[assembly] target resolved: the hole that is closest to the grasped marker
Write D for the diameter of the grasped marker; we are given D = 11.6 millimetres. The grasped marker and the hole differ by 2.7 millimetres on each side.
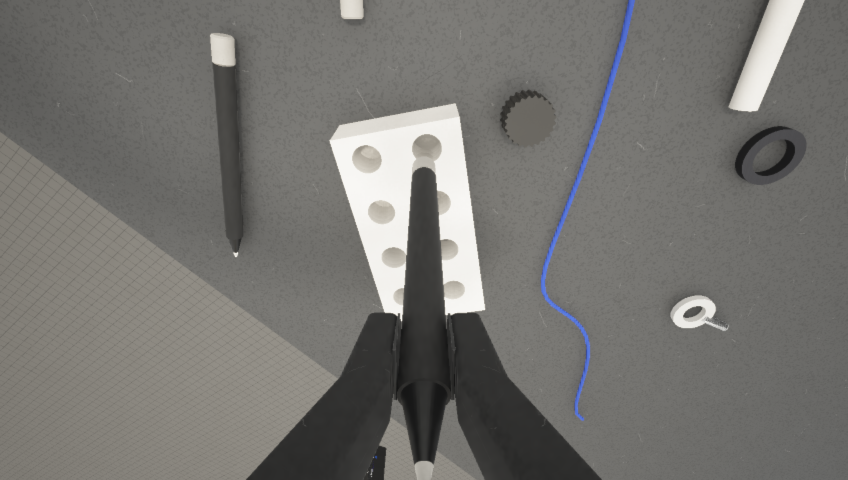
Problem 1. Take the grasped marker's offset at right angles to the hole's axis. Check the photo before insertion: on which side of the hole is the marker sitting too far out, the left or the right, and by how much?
The left, 1.7 mm
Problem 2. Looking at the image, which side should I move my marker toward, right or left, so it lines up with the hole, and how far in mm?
Right, 1.7 mm
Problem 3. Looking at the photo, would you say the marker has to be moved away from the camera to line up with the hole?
Yes
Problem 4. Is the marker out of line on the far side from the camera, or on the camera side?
On the camera side, 1.1 mm.
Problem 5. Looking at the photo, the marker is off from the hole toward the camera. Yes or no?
Yes
